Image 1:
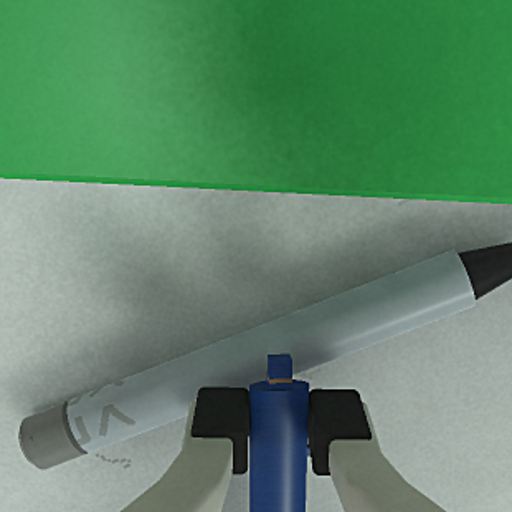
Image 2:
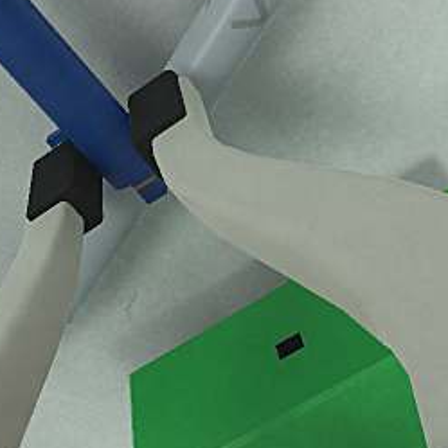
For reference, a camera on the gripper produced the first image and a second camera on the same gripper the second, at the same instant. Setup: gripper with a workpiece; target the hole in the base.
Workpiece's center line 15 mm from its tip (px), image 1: [278, 441]
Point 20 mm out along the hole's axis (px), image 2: [218, 258]
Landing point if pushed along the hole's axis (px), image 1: [291, 168]
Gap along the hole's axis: 29 mm
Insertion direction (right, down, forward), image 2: [0.58, 0.75, 0.32]
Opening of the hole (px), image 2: [289, 346]
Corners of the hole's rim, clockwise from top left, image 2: [275, 345], [298, 332], [303, 346], [280, 359]
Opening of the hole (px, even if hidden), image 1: [266, 177]
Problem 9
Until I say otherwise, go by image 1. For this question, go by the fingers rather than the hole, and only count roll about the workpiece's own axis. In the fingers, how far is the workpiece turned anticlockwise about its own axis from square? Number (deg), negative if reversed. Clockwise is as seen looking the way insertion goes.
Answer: -7
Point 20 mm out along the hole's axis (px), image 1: [259, 323]
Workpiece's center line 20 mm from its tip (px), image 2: [76, 101]
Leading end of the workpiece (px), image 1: [279, 357]
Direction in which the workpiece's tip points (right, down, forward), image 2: [0.62, 0.72, 0.31]
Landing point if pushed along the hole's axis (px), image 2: [257, 316]
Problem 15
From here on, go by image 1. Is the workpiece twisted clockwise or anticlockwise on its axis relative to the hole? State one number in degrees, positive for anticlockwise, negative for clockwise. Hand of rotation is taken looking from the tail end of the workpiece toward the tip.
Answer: -7
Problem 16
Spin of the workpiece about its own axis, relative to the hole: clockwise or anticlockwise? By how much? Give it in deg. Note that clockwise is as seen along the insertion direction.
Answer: Clockwise, 7°
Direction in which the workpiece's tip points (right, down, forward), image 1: [0.01, -0.93, -0.37]
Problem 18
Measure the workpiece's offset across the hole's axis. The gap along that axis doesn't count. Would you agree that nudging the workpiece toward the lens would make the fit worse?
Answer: No
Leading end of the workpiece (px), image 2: [158, 194]
